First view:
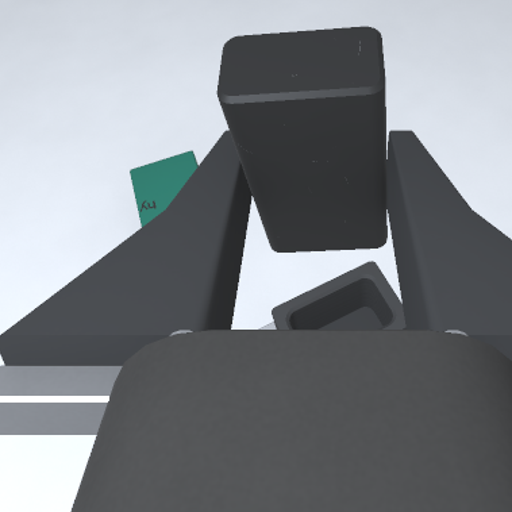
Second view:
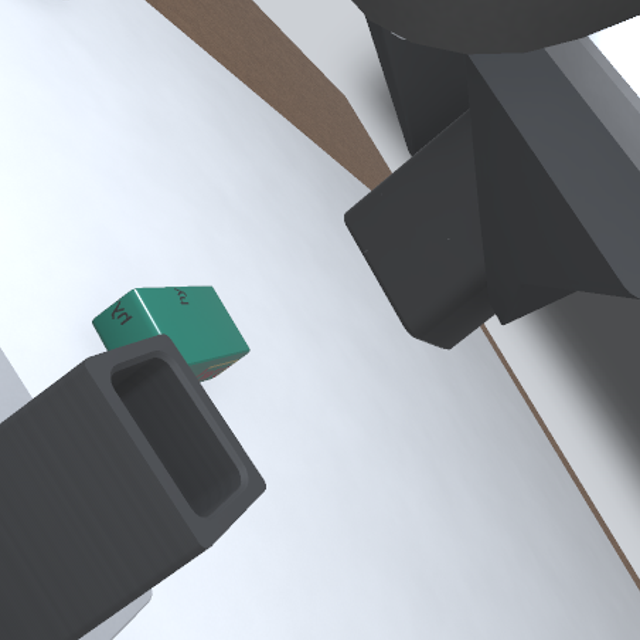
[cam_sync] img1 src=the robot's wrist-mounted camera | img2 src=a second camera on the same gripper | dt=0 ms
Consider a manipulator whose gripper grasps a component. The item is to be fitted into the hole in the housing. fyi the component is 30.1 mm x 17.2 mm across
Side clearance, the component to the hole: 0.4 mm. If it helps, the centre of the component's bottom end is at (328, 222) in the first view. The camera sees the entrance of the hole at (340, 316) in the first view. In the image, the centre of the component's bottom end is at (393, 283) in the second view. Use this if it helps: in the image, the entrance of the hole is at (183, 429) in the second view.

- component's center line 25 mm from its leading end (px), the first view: (318, 167)
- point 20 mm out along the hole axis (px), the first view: (338, 287)
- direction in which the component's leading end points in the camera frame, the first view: [0.10, 0.58, 0.81]
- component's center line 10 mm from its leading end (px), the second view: (434, 250)
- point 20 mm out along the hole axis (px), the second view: (265, 369)
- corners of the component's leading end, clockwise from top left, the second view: (341, 216), (381, 241), (446, 350), (408, 335)
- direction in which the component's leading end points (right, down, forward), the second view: [-0.77, 0.63, 0.12]
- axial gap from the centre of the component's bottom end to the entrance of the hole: 48.1 mm
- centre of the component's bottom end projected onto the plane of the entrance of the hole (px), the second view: (198, 424)
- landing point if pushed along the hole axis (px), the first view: (336, 303)
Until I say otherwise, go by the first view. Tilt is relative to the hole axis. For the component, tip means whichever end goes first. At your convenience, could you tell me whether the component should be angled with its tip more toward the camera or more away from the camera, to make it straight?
Toward
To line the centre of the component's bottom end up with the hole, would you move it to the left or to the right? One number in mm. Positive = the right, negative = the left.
1.1
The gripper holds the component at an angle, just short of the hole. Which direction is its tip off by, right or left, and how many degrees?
Right, 2.0 degrees
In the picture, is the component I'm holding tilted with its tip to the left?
No
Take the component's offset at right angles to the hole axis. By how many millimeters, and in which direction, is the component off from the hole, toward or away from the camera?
4.5 mm away from the camera
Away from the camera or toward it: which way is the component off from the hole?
away
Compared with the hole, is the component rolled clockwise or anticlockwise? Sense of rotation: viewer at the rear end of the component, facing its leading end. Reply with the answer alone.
clockwise
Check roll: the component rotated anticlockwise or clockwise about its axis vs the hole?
clockwise
